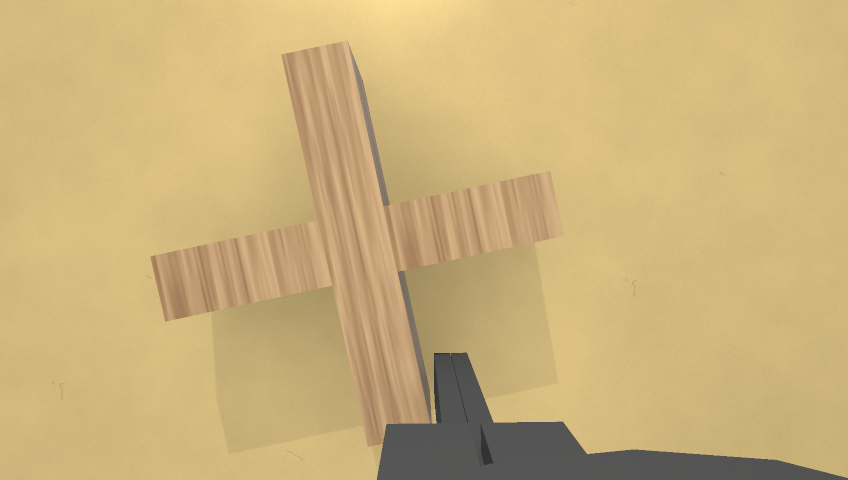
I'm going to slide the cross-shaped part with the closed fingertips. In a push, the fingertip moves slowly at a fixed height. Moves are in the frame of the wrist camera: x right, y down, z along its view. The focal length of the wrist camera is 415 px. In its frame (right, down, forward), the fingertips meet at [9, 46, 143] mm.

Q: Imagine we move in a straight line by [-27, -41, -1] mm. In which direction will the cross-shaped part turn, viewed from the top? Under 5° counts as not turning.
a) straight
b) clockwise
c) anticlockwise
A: b
